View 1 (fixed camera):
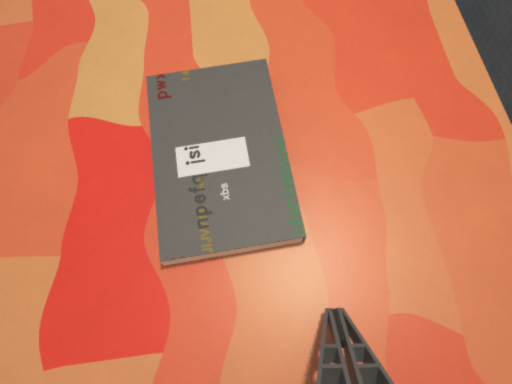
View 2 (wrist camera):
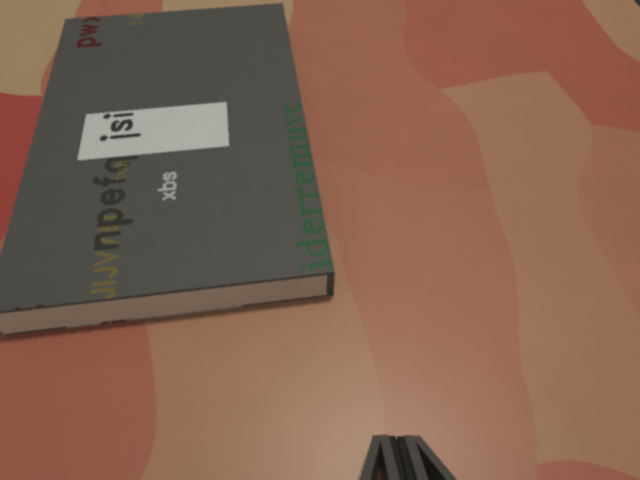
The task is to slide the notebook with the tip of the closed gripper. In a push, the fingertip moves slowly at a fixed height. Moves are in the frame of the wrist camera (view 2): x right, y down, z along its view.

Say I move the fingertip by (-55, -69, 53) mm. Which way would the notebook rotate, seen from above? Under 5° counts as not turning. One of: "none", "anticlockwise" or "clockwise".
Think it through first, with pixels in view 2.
The push goes from (395, 447) to (199, 166).
In view 2, it goes mostly up.
The center of mass is at (175, 132).
The push's line passes through the center of mass.
Pushing up, through the center of mass, slides it with almost no turn.
Answer: none
